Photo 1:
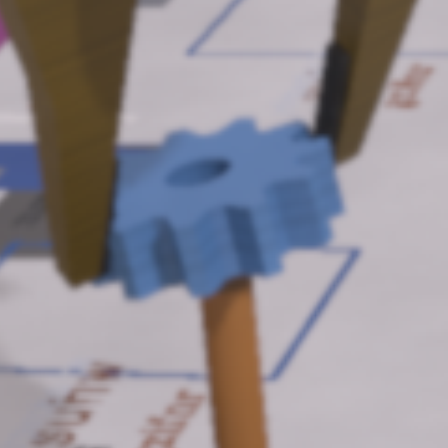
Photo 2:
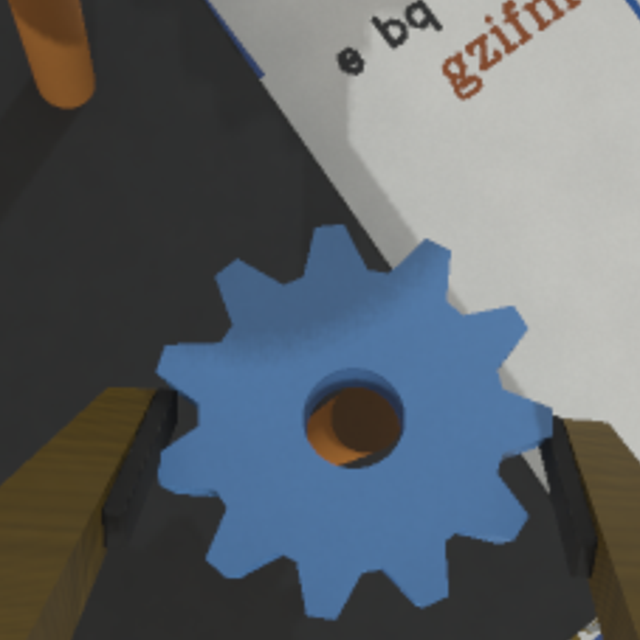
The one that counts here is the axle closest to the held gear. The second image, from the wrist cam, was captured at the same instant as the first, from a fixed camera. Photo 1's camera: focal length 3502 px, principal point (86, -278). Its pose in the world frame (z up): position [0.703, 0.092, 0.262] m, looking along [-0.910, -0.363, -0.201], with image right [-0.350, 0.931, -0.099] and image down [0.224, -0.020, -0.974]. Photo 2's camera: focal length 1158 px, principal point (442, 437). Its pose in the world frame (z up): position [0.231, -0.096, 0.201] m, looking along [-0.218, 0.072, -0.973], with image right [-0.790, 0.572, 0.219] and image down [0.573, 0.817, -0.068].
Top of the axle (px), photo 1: (225, 282)
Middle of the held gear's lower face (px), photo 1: (215, 240)
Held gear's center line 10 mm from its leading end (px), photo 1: (200, 183)
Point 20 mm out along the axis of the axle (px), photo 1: (214, 163)
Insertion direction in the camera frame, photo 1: [0.10, 0.97, 0.20]
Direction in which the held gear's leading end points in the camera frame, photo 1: [0.25, 0.94, 0.23]
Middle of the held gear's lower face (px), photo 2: (353, 432)
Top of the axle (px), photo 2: (366, 417)
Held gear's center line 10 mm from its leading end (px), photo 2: (354, 420)
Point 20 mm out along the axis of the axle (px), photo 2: (395, 401)
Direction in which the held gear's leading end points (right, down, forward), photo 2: [-0.08, 0.12, 0.99]
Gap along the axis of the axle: 8.5 mm
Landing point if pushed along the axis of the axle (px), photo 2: (343, 437)
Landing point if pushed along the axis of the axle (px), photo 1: (220, 291)

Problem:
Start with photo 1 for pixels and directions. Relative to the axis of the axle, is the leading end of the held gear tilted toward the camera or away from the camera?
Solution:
Away

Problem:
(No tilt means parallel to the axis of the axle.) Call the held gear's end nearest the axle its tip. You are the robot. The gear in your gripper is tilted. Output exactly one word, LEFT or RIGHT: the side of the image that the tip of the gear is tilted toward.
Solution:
RIGHT

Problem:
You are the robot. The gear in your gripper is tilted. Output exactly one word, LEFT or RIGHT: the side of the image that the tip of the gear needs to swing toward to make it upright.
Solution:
LEFT

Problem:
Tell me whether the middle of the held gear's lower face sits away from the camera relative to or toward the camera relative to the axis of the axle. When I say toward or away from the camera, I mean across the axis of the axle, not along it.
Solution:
Toward

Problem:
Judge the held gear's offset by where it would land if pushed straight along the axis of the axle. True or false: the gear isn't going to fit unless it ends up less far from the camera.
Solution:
False
